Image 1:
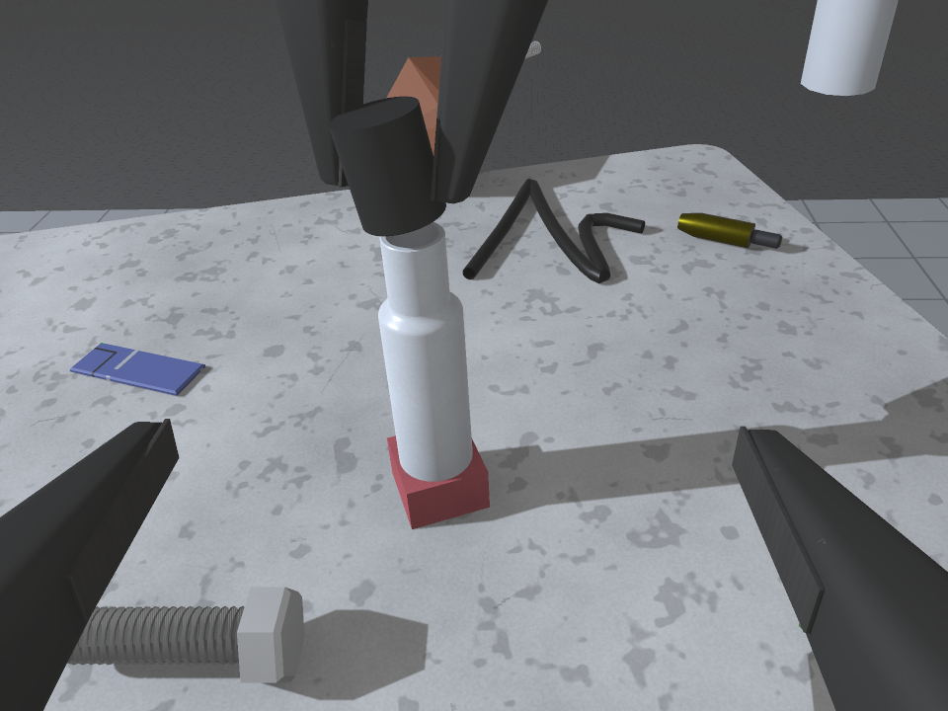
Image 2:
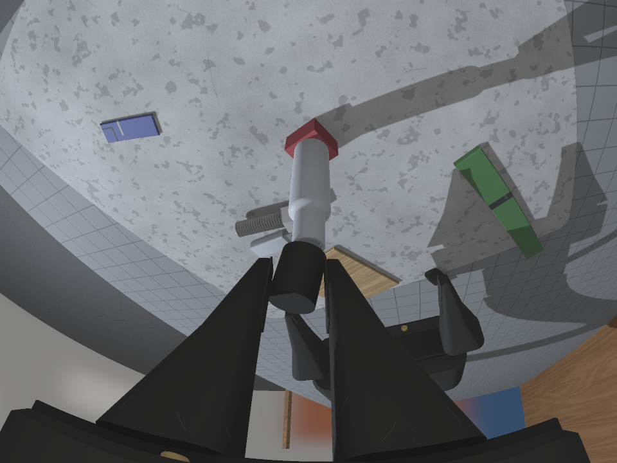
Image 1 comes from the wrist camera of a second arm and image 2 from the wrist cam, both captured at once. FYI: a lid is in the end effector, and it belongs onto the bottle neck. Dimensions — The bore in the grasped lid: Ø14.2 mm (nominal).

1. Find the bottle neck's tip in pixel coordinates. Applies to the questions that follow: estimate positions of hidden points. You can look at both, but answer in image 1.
(412, 234)

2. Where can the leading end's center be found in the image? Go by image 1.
(404, 216)

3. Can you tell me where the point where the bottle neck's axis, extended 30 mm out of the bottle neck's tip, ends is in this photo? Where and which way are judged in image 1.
(396, 90)

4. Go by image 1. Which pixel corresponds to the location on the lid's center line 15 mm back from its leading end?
(383, 146)

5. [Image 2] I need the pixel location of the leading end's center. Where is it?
(304, 254)

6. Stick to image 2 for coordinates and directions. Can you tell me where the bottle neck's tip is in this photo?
(308, 247)

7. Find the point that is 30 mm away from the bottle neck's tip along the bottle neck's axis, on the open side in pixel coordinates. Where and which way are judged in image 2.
(305, 315)

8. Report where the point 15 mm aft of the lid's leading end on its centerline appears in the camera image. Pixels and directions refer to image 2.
(295, 287)

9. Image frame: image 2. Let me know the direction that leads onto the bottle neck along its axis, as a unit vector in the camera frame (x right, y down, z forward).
[0.03, -0.77, 0.64]

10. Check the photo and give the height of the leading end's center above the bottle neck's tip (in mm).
3.8 mm

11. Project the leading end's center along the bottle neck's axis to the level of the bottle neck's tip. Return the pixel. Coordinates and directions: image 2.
(304, 247)

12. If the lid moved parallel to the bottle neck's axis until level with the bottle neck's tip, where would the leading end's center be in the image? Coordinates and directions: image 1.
(406, 232)

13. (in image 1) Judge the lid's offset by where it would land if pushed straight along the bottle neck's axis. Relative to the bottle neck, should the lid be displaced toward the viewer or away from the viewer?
Toward the viewer

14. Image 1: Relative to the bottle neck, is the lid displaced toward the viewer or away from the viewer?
Away from the viewer

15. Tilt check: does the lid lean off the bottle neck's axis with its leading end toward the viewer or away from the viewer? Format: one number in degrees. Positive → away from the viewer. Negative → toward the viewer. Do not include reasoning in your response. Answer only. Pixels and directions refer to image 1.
-5

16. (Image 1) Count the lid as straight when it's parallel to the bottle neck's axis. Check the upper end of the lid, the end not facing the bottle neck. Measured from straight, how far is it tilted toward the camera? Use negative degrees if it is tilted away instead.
-5°

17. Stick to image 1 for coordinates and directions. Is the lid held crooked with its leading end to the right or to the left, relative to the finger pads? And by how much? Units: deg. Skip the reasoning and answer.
right, 12°
